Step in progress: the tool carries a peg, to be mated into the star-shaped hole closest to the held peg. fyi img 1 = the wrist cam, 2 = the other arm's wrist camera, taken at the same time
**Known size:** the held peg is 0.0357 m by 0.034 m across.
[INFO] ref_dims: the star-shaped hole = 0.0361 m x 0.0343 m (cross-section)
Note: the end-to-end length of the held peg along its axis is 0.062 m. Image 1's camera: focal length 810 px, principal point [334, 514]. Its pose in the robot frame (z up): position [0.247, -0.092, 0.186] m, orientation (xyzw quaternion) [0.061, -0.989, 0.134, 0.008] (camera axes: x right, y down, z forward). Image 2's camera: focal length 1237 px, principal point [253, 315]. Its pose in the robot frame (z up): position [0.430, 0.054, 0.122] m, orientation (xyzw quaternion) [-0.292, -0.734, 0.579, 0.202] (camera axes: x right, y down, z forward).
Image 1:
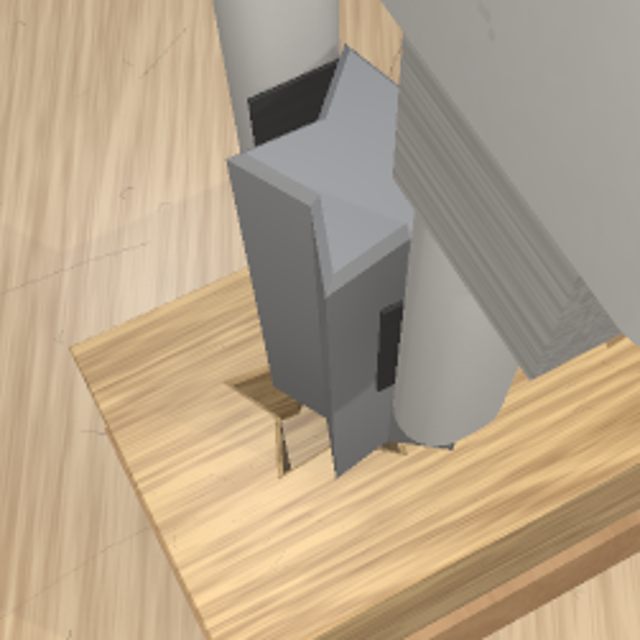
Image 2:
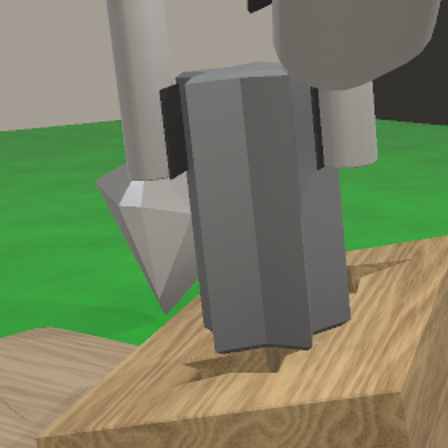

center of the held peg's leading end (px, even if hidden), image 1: [372, 393]
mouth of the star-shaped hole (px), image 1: [327, 391]
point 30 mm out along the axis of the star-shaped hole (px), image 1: [317, 289]
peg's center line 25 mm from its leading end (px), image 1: [376, 325]
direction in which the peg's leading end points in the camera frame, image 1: [0.02, 0.29, 0.96]
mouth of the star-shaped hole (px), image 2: [243, 357]
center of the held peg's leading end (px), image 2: [273, 335]
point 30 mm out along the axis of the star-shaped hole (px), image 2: [216, 232]
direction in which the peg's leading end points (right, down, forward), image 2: [0.10, 0.96, 0.27]
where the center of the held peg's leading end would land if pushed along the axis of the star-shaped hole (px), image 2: [276, 346]
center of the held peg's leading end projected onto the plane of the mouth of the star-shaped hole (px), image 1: [372, 401]
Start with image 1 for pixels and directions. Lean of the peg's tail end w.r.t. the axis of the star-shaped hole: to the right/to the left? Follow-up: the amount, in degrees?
1 degree right
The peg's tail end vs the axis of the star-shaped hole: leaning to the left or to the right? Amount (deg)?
1 degree right
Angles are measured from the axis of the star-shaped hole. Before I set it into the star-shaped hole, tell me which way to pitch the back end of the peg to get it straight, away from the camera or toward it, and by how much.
Away from the camera by 7°
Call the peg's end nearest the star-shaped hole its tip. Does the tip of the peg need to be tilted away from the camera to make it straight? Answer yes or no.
no
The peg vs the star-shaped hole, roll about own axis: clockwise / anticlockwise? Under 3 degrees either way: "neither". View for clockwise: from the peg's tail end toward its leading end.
anticlockwise
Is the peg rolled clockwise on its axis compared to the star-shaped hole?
no
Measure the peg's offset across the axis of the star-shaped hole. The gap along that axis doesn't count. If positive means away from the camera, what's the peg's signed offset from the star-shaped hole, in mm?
-3 mm
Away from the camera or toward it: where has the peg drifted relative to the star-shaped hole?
Toward it
